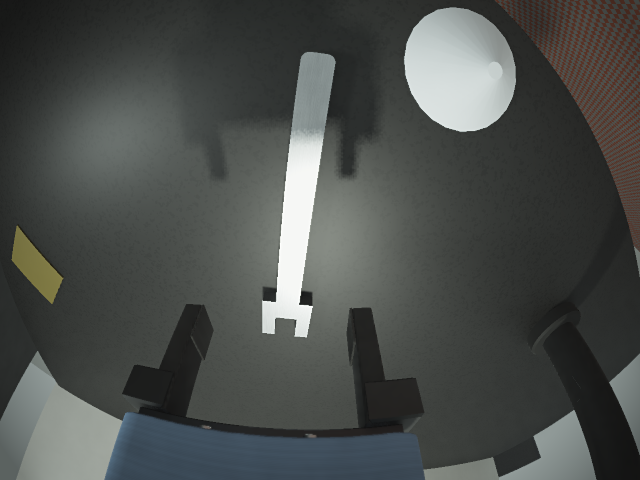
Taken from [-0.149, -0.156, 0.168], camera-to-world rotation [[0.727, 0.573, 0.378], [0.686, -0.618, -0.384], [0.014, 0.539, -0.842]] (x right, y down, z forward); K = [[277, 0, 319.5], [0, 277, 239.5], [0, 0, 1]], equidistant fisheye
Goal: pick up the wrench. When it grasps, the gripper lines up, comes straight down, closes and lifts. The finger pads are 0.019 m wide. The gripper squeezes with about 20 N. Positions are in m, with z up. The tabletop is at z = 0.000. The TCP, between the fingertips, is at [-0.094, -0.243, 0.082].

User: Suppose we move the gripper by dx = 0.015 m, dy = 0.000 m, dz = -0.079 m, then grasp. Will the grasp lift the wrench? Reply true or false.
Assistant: true

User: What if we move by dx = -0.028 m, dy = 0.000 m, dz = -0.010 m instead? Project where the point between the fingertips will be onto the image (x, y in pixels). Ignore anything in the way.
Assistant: [231, 275]

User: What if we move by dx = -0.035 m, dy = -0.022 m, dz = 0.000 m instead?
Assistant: [193, 306]
